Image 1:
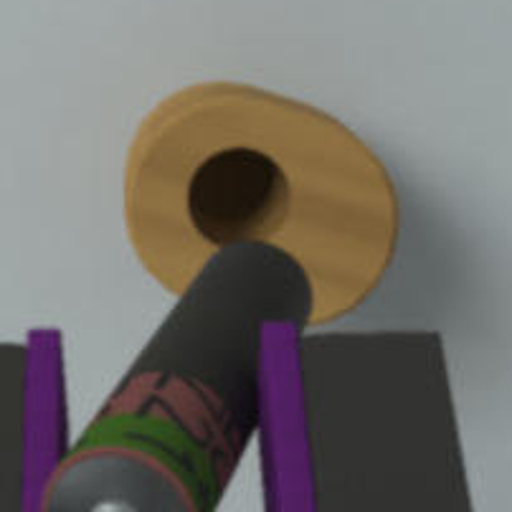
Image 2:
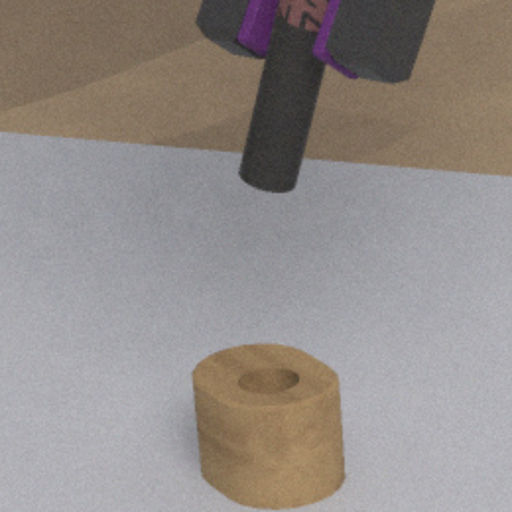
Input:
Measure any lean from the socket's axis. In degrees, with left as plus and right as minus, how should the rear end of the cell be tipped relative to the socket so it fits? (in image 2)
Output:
+16°

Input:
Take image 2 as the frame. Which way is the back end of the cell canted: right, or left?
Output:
It's canted right.

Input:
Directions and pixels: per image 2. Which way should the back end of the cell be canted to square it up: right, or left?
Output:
It should be canted left.

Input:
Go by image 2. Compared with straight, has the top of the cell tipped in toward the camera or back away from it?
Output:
It has tipped 6 degrees in toward the camera.

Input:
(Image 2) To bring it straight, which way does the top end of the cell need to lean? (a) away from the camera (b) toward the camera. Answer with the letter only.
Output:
a

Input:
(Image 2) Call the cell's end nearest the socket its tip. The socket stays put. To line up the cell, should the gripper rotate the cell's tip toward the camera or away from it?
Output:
Rotate the tip 6° toward the camera.

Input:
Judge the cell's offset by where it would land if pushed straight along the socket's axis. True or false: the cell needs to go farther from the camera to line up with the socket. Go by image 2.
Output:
False

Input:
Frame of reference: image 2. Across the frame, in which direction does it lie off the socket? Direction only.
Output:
right

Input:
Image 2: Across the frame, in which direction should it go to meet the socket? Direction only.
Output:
left

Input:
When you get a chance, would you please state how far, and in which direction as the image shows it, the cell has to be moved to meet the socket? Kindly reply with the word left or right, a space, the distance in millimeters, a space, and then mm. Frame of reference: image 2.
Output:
left 2.5 mm
